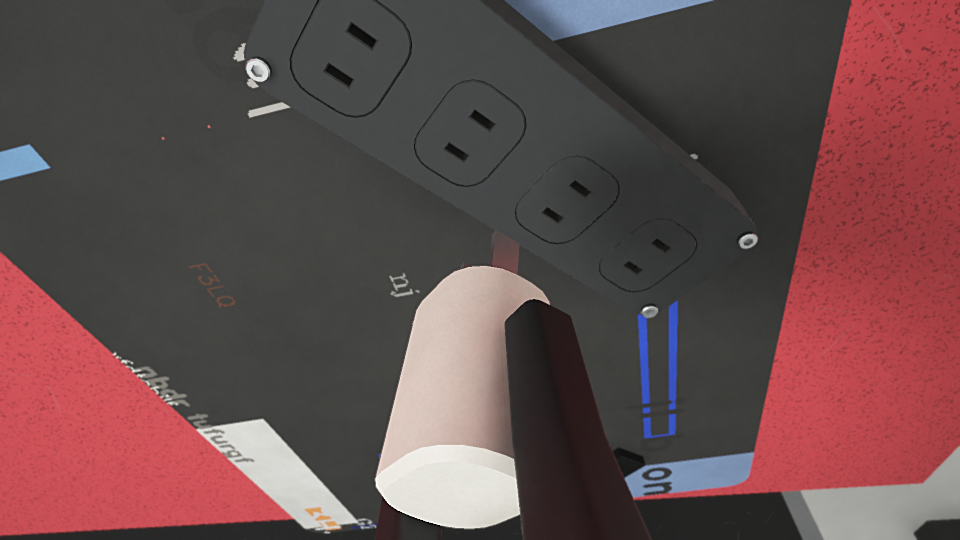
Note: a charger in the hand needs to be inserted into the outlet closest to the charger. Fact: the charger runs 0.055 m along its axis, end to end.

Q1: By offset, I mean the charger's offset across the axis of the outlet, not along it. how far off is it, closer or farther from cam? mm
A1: farther, 3.1 mm

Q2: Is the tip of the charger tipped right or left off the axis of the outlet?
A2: Right
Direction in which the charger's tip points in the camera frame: [0.11, -0.70, 0.70]
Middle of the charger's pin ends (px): (489, 254)

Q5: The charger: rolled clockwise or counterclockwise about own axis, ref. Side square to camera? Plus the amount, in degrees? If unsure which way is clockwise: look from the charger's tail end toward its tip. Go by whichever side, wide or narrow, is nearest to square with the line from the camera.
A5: Clockwise, 30°
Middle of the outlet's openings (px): (469, 137)
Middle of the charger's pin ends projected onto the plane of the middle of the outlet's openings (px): (483, 146)

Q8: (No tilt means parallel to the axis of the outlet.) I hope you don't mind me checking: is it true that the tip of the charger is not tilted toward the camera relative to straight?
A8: No
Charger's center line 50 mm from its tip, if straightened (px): (499, 461)
